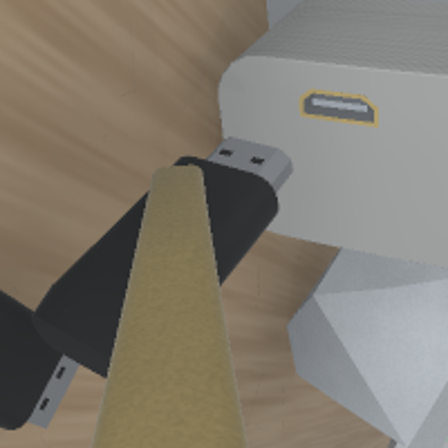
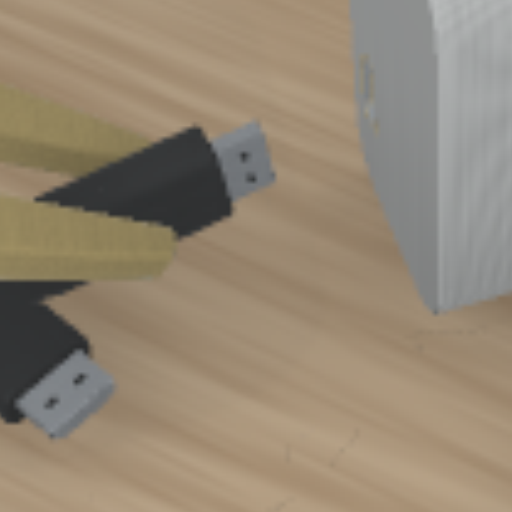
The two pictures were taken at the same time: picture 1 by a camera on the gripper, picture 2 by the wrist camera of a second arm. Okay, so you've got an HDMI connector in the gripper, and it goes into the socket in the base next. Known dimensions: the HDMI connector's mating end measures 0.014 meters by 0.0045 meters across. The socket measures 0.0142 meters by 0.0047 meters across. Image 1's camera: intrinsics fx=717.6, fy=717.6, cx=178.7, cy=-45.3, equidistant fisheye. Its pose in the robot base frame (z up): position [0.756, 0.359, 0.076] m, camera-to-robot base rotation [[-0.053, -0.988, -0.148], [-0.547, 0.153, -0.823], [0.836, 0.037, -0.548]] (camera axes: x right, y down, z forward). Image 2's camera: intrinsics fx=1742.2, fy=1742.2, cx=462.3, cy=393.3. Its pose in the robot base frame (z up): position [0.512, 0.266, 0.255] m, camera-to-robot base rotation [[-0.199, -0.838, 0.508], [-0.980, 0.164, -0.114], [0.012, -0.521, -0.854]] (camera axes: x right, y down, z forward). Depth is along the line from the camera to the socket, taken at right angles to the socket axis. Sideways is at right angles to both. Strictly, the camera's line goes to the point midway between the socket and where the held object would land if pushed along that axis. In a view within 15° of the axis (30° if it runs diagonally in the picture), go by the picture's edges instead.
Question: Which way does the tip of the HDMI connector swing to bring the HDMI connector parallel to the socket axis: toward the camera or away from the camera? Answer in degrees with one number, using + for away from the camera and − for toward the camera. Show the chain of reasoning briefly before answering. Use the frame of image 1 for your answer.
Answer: If it were straight, the HDMI connector would be seen about 43° from end-on
It's seen about 52° from end-on
Its rear end leans 52 - 43 = 9° away from the camera, so its tip points toward the camera
Answer: 9

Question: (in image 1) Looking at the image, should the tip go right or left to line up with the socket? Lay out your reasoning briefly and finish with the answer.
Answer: Tip at (256, 151), socket at (337, 107)
Gap along the axis ≈ 18.8 mm
Pushed straight in, it lands at (300, 101)
Its miss has a component of 32.3 px left
Scale that way ≈ 5.23 px/mm
Offset = 32.3 / 5.23 = 6.2 mm
Answer: right

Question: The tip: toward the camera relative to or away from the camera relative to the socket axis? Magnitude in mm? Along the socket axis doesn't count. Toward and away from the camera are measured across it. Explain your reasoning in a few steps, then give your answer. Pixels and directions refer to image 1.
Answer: Image 1: tip at (256, 151), socket at (337, 107)
Image 2: tip at (264, 147), socket at (368, 90)
Let g be the gap along the axis, d the offset away from image 1's camera, and s the offset to the right in image 1
s ≈ -6.2 mm
In image 1 it looks 14.4 mm out along the axis: 0.59 g + 0.81 d + 0.03 s = 14.4
In image 2 it looks 19.6 mm out along the axis: 0.98 g - 0.01 d - 0.18 s = 19.6
Solving: g = 18.9 mm, d = 4.2 mm
Answer: away, 4.2 mm

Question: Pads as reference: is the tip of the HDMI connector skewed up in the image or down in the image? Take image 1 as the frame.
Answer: up

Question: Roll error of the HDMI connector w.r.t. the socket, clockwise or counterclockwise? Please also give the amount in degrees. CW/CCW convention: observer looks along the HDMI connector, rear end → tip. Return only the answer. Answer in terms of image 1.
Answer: 0 degrees
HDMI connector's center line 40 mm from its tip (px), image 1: (107, 317)
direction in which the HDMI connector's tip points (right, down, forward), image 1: [0.58, -0.42, 0.70]
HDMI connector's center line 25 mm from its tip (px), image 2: (130, 209)
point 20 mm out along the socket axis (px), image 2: (254, 121)
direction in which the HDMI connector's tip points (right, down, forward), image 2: [0.88, -0.44, 0.18]
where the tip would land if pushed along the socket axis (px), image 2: (369, 119)
